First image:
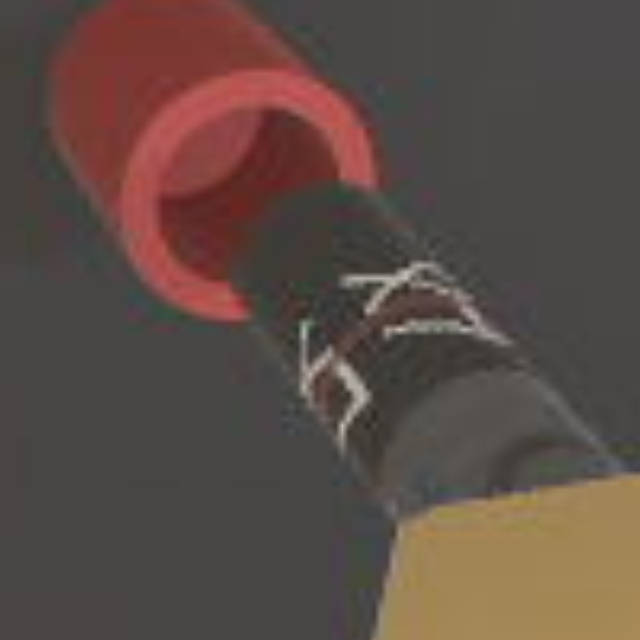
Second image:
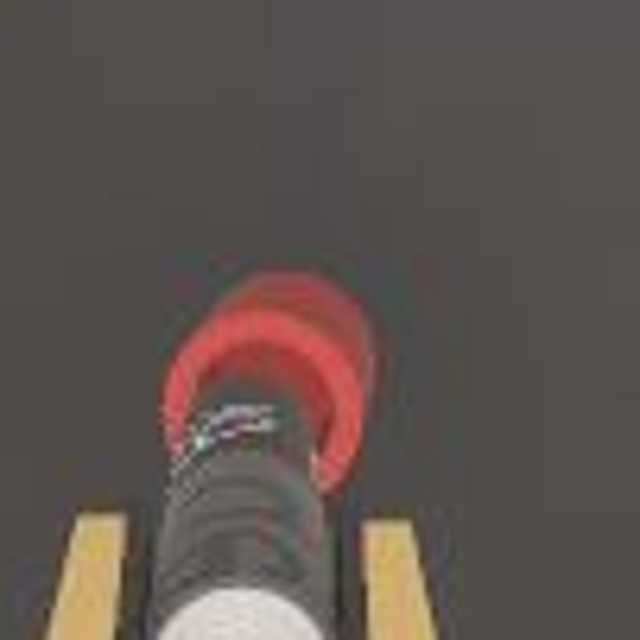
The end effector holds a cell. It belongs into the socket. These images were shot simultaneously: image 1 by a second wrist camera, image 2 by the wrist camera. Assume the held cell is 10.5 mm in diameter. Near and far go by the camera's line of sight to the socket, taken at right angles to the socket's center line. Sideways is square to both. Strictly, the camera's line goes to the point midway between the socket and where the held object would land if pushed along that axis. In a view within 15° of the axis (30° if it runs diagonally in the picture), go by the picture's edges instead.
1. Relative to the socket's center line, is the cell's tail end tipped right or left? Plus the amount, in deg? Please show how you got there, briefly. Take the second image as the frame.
Leading end at x=245, y=438
30 mm back along its center line: x=243, y=580
If it were straight, that would be at x=179, y=575
The difference has a component of 60.0 px right
At about 16.88 px/mm, that's 60.0 / 16.88 = 3.6 mm
Its tail end leans asin(3.6 / 30) = 7° that way, so its leading end points left
Answer: Right, 7 deg
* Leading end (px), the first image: x=311, y=255
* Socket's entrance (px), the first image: x=249, y=197
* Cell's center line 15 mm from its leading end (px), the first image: x=421, y=393
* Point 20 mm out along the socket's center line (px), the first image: x=366, y=332
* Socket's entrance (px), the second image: x=261, y=412
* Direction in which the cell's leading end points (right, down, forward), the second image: [0.00, 0.01, 1.00]
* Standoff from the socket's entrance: 10.0 mm
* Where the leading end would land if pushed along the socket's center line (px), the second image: x=261, y=406
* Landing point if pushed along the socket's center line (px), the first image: x=256, y=192
